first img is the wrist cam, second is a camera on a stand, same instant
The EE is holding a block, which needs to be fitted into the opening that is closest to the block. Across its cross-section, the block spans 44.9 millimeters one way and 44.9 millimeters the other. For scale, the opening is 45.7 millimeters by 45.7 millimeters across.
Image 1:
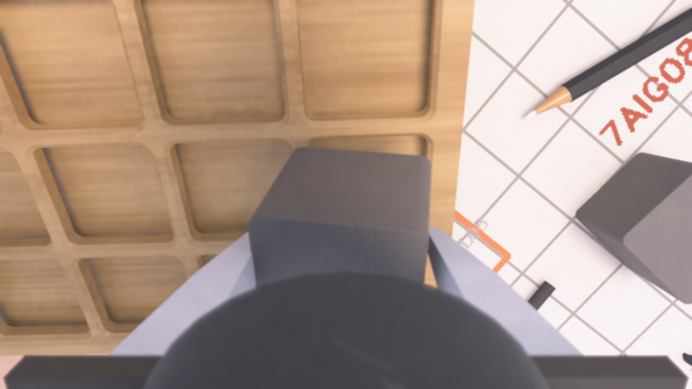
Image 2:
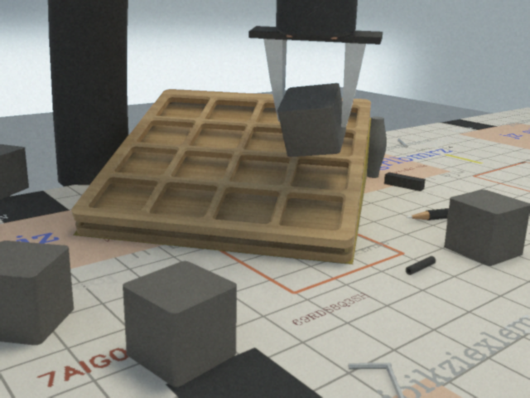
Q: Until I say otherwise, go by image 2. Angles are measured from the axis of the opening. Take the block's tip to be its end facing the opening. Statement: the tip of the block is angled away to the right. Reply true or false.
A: true
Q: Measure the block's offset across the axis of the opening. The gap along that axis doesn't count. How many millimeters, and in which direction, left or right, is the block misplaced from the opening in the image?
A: 3.1 mm, left
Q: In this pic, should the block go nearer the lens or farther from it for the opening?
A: Nearer
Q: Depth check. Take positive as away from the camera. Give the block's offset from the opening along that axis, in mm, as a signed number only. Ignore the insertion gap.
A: +8.0
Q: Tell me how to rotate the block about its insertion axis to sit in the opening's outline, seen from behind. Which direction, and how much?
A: Counterclockwise, 2 degrees
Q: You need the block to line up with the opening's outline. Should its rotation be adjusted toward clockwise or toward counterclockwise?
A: It should be adjusted toward counterclockwise.
